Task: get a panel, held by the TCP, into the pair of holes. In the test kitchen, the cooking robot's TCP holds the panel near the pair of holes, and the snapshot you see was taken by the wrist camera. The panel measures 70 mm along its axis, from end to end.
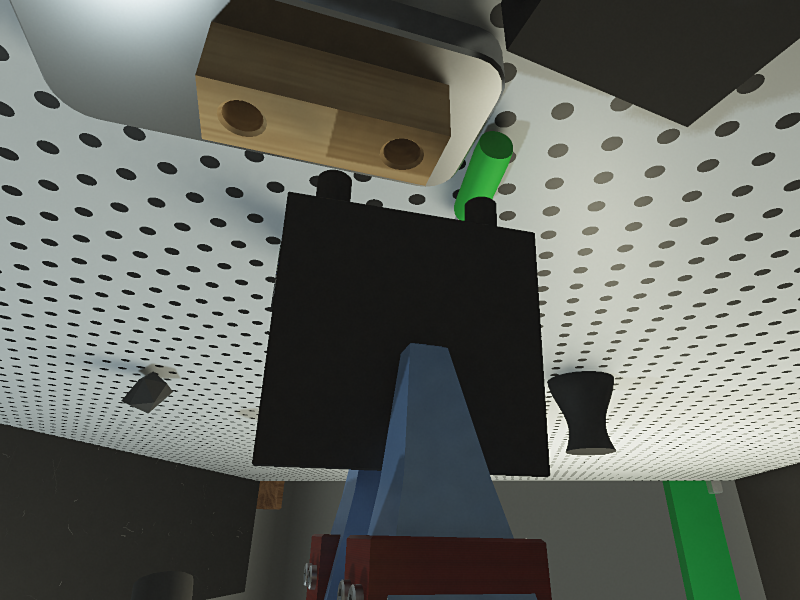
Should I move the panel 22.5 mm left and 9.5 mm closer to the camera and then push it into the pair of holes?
No. Tilt the panel's back end 7° closer to the camera, pivoting on its leading end. Then make that move, and guide it straight in.
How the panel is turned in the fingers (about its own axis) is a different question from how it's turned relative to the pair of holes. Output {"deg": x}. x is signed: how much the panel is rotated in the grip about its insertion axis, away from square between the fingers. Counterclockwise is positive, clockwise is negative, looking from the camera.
{"deg": 2}
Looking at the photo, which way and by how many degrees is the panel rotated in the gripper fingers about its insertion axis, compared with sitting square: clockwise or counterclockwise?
counterclockwise, 2°
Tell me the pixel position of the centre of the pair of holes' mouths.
(325, 137)
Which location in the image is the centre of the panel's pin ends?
(410, 191)
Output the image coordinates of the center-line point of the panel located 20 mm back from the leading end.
(408, 260)
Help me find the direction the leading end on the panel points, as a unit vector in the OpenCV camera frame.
[0.04, -0.94, 0.34]
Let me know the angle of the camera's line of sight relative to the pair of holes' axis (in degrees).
46
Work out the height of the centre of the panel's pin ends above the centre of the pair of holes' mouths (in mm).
6.8
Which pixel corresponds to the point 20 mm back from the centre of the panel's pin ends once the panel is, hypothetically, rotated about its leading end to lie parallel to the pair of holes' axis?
(409, 256)
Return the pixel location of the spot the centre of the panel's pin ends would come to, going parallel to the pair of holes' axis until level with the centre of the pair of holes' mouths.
(410, 171)
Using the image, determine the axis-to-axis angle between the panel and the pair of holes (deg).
7
